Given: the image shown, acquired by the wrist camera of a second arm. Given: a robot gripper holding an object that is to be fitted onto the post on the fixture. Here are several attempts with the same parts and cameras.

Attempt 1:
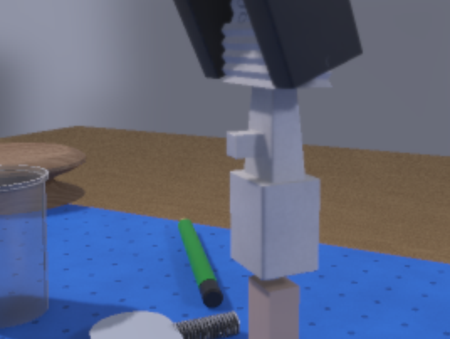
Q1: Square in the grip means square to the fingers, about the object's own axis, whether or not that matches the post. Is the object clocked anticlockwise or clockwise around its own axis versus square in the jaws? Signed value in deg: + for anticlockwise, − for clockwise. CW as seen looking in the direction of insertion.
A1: 0
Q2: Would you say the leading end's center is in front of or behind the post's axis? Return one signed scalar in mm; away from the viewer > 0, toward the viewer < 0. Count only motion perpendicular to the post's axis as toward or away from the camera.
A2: 0
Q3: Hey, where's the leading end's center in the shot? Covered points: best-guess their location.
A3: (273, 263)
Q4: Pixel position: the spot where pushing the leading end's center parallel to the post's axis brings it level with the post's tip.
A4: (273, 281)

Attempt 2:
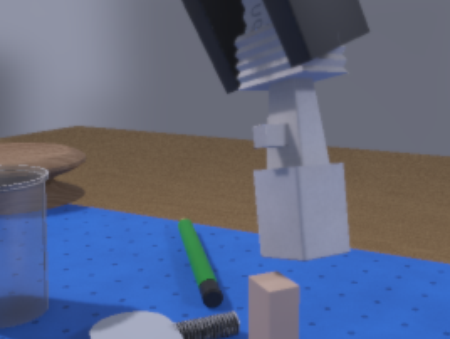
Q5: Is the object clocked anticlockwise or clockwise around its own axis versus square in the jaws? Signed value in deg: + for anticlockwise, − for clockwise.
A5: 9
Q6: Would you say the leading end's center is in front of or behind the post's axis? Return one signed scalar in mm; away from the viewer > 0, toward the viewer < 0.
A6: 5
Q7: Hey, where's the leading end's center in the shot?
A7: (304, 254)
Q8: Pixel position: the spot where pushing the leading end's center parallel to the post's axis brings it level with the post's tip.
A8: (304, 274)

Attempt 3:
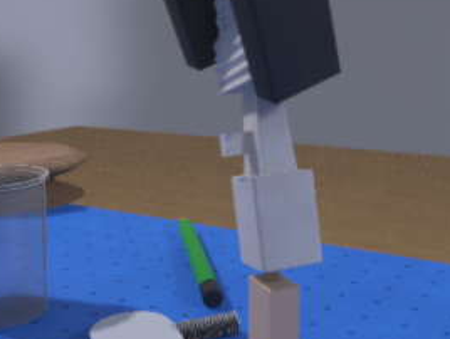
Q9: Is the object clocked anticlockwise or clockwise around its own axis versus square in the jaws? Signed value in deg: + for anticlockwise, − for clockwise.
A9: -11
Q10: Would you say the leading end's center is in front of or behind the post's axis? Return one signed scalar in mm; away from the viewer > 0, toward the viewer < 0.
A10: 1
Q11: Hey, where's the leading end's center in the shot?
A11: (280, 262)
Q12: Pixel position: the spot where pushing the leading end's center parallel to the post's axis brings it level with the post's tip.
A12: (280, 279)

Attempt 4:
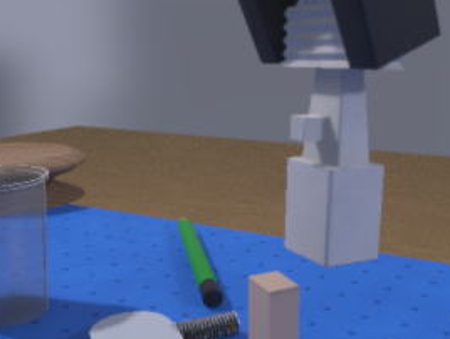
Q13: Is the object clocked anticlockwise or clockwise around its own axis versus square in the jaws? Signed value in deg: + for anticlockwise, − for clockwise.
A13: 0
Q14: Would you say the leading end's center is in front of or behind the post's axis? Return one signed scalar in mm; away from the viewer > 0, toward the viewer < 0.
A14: -1
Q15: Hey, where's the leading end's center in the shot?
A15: (329, 253)
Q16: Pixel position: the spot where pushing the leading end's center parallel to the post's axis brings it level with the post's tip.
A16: (328, 284)

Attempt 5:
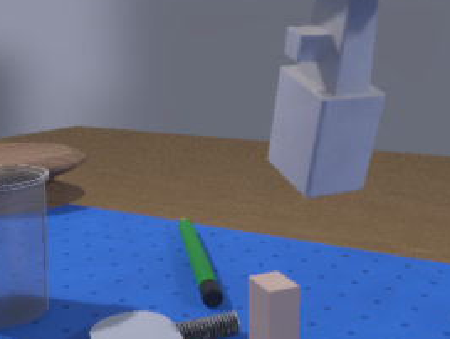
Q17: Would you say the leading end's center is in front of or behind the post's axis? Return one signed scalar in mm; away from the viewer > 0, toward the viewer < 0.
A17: -5
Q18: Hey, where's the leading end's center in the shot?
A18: (314, 173)
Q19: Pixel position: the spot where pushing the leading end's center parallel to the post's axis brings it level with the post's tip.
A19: (311, 289)

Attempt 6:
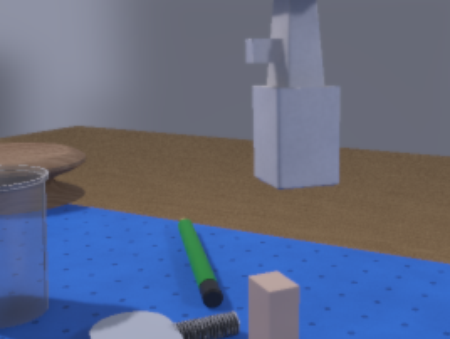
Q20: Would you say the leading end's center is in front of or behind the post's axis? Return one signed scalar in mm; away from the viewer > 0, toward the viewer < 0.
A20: 3
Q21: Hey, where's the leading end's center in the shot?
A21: (295, 180)
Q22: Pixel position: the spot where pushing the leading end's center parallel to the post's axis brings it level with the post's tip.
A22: (293, 277)

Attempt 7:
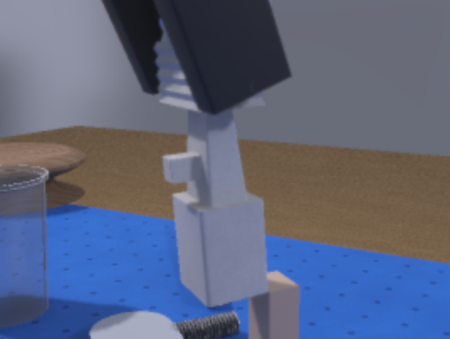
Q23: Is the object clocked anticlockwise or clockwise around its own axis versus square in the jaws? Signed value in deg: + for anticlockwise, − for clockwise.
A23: 0
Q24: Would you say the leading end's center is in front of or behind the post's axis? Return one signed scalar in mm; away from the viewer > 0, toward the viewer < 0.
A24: -6
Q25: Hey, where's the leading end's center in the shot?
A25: (223, 287)
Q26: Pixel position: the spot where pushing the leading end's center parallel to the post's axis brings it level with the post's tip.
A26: (223, 291)

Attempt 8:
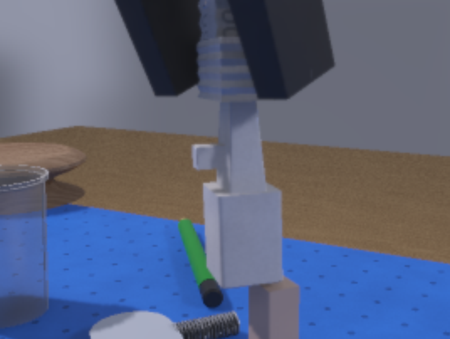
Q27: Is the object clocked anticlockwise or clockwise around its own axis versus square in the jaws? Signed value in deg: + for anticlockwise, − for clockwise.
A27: -30
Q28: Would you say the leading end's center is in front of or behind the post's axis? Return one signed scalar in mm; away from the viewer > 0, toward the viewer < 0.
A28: 2
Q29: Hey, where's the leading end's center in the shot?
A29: (243, 274)
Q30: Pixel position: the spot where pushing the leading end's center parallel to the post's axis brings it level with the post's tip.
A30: (243, 277)
